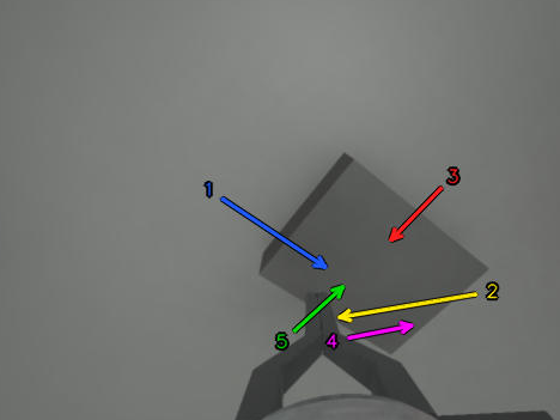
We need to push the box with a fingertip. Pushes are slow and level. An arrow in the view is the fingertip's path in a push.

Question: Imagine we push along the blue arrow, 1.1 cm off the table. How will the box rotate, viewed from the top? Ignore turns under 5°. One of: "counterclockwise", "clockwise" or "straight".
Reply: counterclockwise
